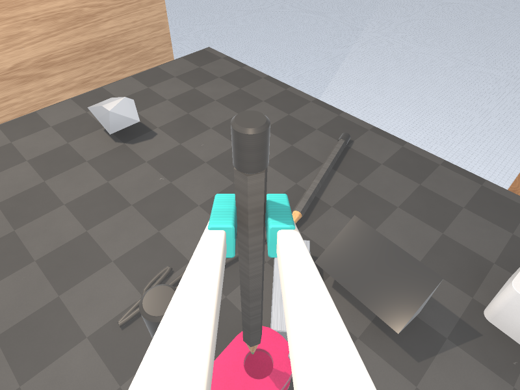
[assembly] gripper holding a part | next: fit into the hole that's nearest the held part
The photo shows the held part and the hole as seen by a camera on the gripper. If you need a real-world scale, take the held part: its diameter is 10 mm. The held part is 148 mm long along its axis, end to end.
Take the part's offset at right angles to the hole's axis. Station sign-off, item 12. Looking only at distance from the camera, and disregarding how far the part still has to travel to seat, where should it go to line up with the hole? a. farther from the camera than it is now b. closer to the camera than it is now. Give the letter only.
b

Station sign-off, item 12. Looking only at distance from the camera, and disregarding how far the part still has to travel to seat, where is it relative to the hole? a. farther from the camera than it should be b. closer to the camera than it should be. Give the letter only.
a

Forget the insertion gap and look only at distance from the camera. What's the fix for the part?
Move it toward the camera.

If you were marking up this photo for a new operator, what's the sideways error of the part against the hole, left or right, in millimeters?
Left, 3.4 mm

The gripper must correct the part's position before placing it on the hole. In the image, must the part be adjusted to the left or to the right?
To the right

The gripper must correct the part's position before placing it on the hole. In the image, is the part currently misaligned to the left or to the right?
To the left
